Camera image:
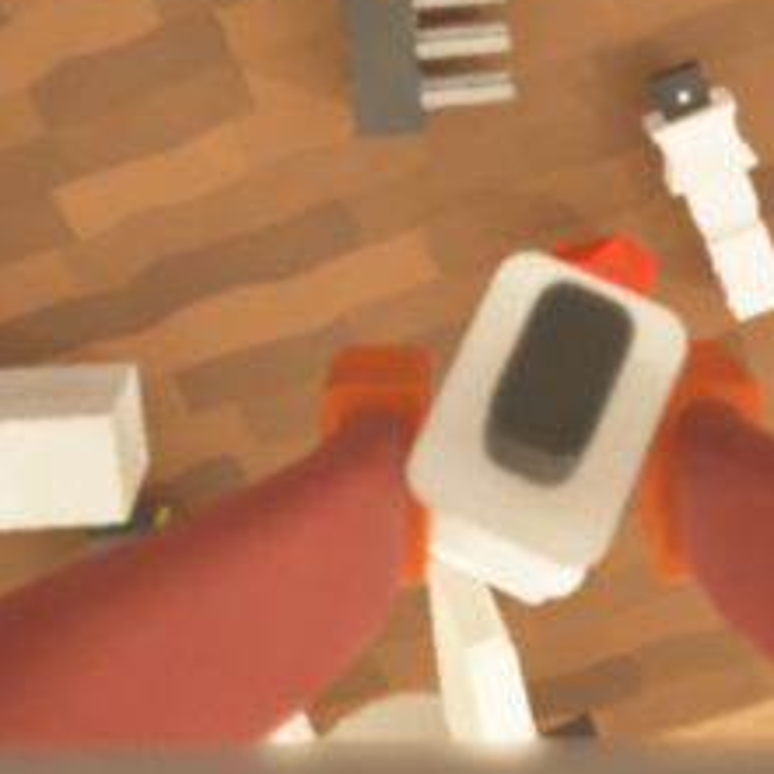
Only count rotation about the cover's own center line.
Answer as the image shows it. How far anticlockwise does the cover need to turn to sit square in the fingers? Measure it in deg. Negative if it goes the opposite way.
26
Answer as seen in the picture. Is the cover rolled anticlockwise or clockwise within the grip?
clockwise
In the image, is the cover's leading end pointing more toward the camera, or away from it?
away
